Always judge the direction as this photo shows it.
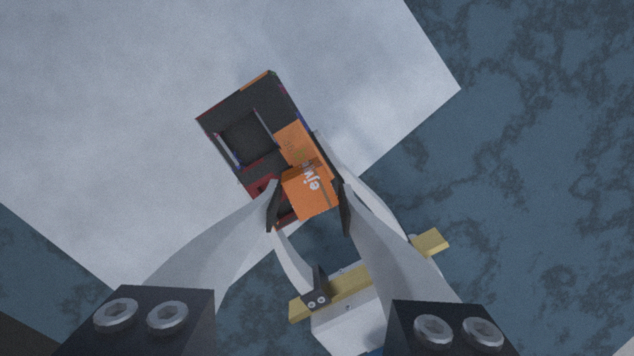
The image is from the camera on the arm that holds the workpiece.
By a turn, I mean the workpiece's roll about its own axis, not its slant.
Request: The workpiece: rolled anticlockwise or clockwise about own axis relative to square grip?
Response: Anticlockwise
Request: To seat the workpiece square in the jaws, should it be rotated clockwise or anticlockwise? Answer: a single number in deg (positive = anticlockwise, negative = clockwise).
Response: -28
